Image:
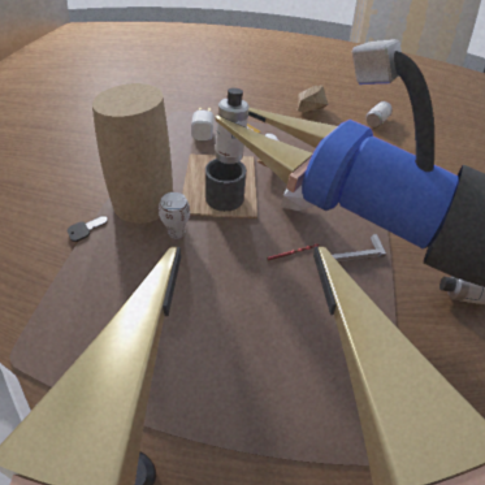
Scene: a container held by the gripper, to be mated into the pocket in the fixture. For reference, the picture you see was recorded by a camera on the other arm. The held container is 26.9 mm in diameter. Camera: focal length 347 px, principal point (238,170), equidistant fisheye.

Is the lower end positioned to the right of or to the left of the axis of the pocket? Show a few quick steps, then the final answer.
Lower end at (228,157), pocket at (225,169)
Gap along the axis ≈ 14.6 mm
Pushed straight in, it lands at (228,168)
Its miss has a component of 2.5 px right
Scale that way ≈ 1.02 px/mm
Offset = 2.5 / 1.02 = 2.5 mm
Final answer: right
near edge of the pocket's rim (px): (225,180)
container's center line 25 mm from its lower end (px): (231,134)
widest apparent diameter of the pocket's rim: 34 px
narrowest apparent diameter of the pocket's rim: 21 px
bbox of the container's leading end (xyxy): [216, 150, 240, 163]
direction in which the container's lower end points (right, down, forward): [-0.10, 0.81, 0.58]
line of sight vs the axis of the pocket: 52°
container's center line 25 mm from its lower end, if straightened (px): (229,135)
